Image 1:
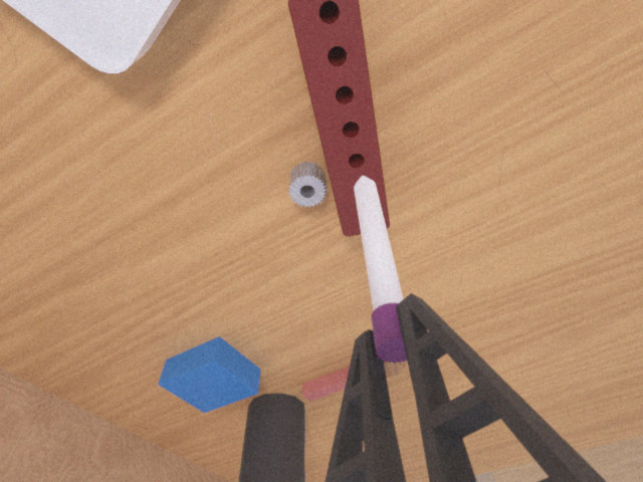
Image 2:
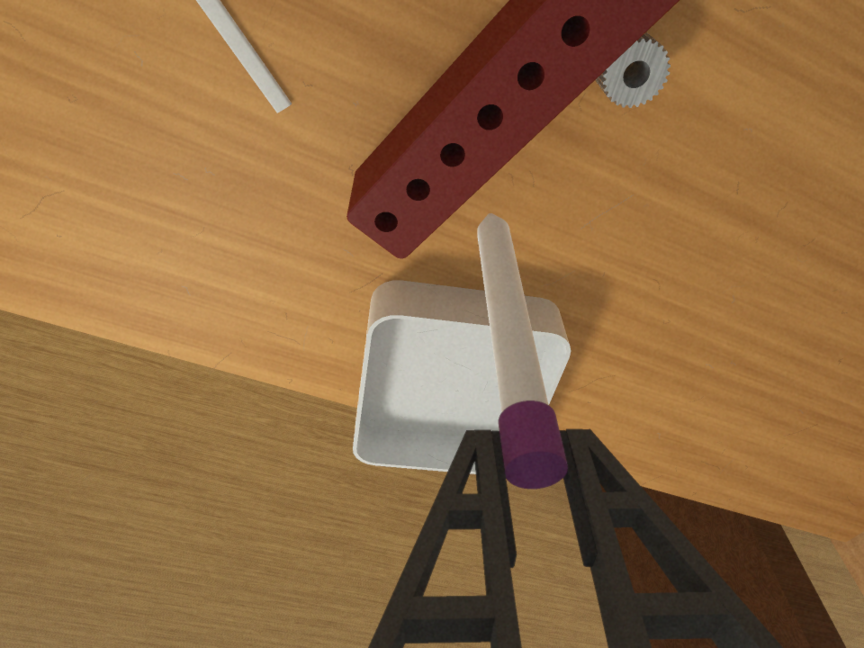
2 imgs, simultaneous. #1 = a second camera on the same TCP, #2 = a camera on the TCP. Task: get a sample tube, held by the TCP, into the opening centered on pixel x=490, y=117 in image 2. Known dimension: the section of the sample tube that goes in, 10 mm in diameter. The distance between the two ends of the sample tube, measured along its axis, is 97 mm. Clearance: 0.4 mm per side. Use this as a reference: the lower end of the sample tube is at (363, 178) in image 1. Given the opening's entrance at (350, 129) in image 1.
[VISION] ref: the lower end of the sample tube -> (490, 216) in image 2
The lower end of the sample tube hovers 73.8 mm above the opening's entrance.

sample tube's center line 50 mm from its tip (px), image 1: (376, 245)
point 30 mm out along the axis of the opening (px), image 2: (497, 146)
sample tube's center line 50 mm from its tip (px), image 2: (508, 315)
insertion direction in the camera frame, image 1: [-0.02, -0.63, 0.77]
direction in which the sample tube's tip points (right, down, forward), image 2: [-0.01, -0.64, 0.77]
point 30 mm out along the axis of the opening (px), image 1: (354, 151)
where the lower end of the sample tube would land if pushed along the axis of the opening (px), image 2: (473, 129)
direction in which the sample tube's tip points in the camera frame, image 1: [-0.02, -0.63, 0.78]
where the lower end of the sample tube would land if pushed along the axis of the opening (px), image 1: (350, 117)
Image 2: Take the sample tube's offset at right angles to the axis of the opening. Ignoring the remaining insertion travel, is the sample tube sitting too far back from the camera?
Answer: Yes.
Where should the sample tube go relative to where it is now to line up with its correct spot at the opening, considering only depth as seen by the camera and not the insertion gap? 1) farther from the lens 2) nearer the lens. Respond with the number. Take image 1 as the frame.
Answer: 1
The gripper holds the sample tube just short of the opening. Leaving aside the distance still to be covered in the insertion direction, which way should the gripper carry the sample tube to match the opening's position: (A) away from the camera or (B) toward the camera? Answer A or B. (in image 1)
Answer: A
